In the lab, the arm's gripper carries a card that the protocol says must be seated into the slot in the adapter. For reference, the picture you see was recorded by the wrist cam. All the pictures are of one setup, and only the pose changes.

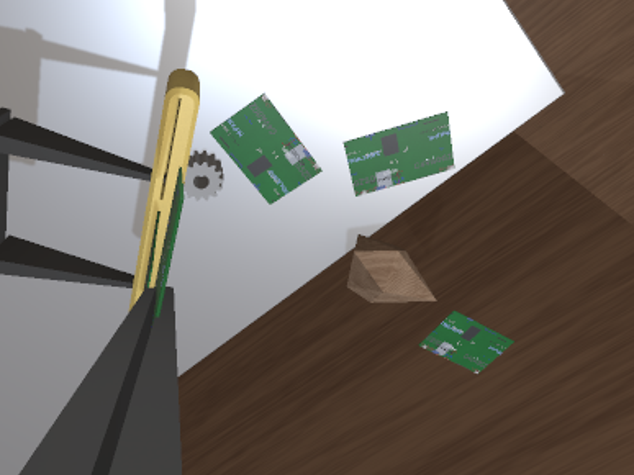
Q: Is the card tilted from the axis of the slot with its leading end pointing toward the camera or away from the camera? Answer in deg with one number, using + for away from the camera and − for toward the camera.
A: 20
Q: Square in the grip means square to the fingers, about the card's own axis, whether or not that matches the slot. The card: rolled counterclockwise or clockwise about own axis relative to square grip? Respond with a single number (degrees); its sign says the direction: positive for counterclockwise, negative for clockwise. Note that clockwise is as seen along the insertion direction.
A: -13
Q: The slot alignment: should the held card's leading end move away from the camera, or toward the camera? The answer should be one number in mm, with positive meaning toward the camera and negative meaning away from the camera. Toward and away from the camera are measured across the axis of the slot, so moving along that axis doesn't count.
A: 1.9

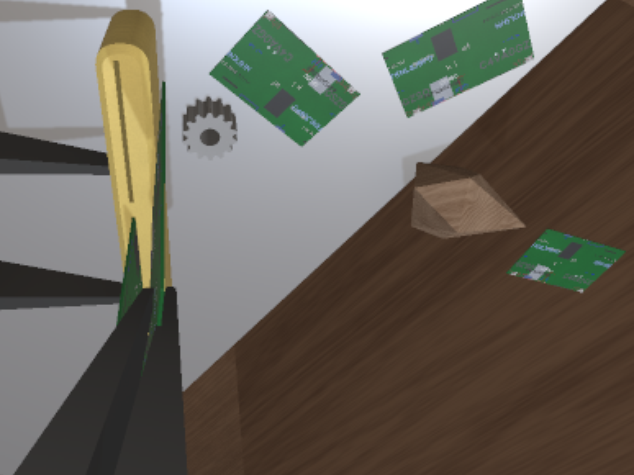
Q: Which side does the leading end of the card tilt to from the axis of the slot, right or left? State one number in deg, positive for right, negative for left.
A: -3
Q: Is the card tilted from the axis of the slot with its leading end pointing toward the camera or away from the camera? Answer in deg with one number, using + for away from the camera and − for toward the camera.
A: -3
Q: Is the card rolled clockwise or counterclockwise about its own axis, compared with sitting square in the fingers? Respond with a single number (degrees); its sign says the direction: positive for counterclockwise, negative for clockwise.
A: -7
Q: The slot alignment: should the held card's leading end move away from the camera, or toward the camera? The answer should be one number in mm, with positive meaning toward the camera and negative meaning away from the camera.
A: 2.1

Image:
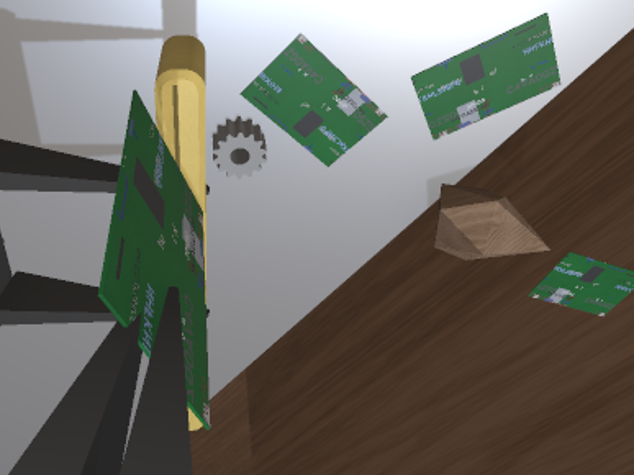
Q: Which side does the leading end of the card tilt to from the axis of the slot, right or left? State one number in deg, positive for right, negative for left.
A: -2
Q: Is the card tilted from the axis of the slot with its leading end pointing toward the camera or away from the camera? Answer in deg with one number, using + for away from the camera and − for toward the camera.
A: -3
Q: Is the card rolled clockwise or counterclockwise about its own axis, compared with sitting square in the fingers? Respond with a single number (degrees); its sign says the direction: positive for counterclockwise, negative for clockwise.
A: 22
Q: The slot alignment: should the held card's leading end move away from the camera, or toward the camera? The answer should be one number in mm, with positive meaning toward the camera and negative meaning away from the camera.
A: -2.5

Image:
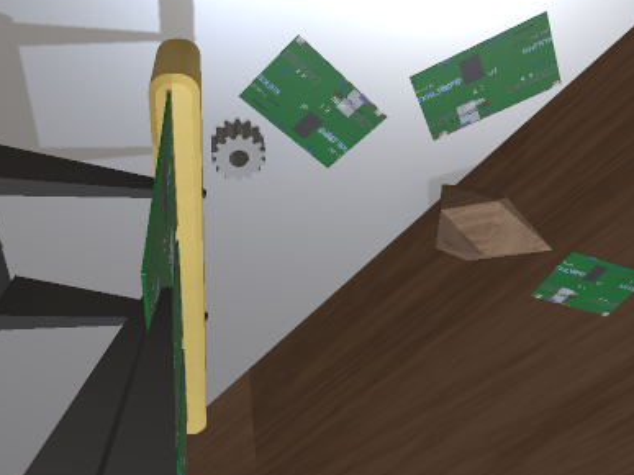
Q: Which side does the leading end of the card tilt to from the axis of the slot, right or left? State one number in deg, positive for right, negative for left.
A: 0
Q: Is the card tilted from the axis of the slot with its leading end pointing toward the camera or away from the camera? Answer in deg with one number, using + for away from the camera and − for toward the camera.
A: 0
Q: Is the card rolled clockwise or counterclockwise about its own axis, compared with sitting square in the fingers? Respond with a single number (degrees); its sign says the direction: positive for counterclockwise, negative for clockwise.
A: 0
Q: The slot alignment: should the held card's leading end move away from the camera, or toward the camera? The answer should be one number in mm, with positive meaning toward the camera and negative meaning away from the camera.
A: 0.1

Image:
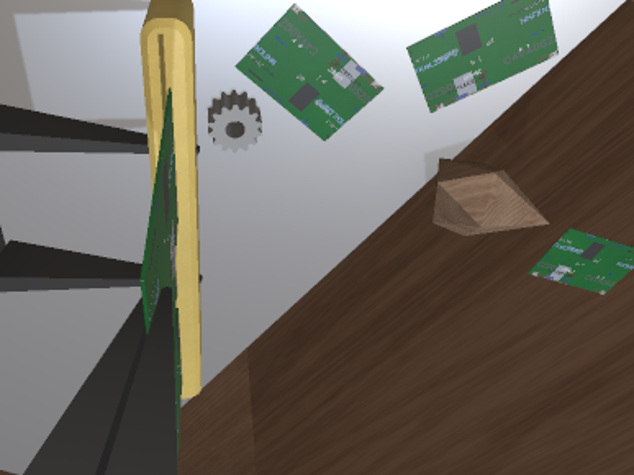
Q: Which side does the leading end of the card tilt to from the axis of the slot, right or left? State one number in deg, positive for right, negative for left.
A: 0
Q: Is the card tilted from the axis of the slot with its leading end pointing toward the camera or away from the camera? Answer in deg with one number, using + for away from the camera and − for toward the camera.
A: -2
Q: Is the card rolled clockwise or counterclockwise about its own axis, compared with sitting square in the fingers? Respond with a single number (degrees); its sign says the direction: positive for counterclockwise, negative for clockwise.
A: 0
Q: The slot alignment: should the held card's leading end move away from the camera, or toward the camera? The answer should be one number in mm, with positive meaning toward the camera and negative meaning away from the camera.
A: 12.6

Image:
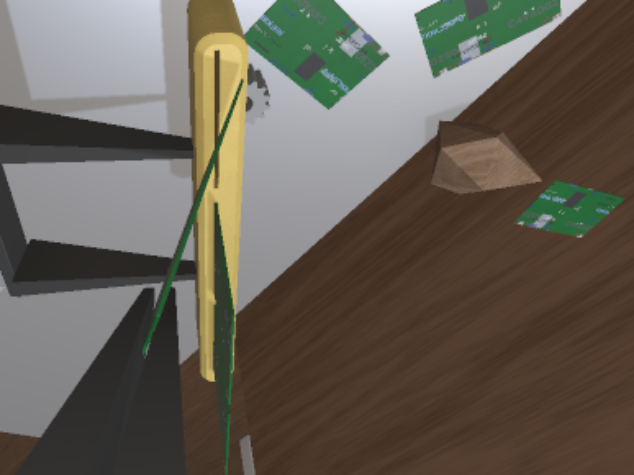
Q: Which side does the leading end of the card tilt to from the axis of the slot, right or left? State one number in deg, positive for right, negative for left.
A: 19
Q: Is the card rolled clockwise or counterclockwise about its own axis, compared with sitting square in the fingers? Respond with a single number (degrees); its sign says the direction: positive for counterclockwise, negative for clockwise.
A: -17
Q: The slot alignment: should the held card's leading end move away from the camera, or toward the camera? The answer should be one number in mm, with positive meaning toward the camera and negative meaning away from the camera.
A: 4.2

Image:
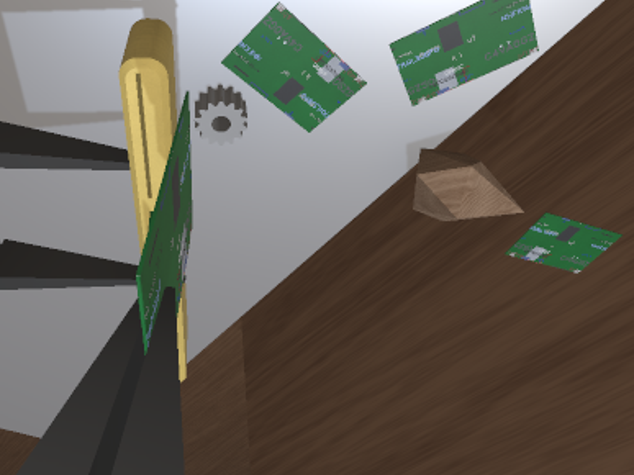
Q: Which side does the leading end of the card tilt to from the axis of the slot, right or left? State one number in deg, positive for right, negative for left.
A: 5
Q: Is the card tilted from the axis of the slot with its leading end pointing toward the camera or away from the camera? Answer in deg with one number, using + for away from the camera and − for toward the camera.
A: 4
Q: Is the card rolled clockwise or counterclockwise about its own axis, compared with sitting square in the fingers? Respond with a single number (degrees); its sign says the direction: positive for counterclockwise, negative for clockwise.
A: 0
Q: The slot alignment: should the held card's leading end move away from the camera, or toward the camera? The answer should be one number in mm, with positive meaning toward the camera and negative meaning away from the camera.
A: -3.4
